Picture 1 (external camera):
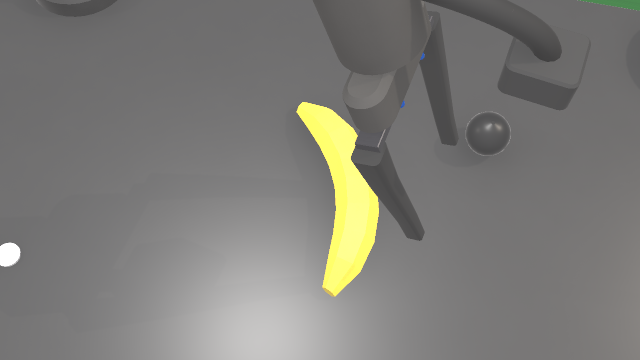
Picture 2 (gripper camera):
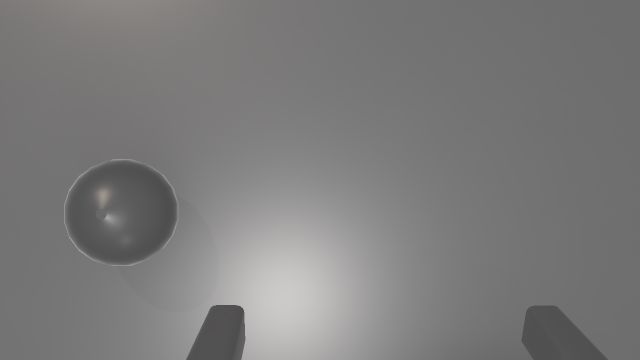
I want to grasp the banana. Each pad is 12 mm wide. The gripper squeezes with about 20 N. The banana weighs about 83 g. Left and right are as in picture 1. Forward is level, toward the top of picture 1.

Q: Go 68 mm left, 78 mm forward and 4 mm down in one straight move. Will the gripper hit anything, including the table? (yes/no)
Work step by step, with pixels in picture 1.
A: Path of the gripper's tip: (433, 185) to (334, 92)
Height above the table: 60 mm to 56 mm
Nothing is in the way.
Answer: no
